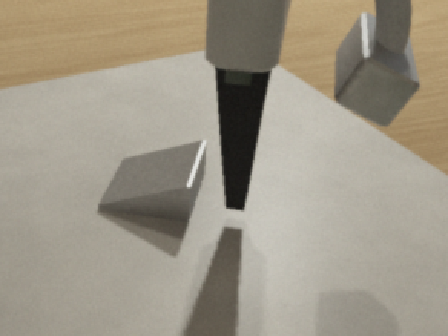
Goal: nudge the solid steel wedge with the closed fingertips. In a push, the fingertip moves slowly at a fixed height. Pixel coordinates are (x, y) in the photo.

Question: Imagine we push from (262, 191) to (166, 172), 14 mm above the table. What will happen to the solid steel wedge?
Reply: It slides along with almost no turn.
